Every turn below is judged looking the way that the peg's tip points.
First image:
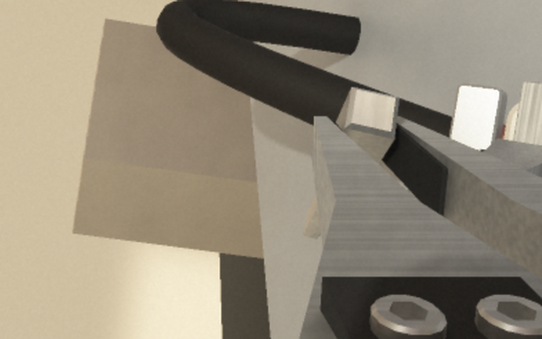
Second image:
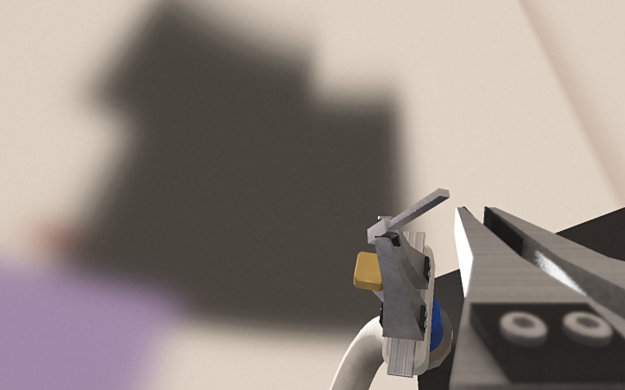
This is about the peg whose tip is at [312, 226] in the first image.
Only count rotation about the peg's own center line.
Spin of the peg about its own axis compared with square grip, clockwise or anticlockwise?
clockwise
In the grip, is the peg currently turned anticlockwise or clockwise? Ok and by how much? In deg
clockwise, 15°
